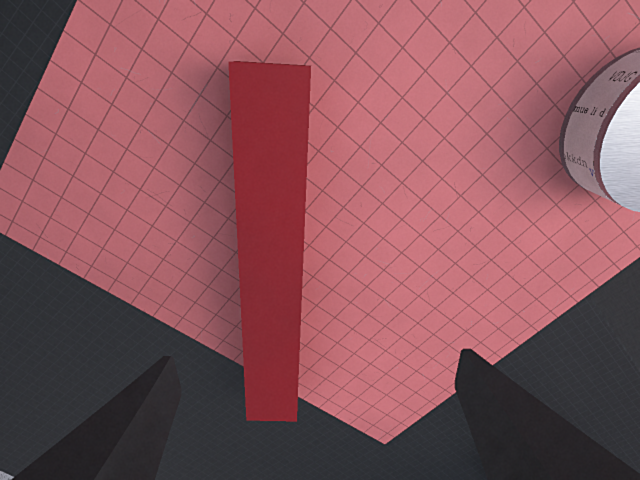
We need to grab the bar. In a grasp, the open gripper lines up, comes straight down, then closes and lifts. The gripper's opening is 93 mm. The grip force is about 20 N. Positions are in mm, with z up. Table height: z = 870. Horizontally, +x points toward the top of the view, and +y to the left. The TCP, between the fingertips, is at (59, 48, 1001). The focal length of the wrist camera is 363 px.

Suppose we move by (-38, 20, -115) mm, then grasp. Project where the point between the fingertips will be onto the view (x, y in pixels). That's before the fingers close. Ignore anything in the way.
(285, 280)

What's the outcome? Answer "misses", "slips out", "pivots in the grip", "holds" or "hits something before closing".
holds
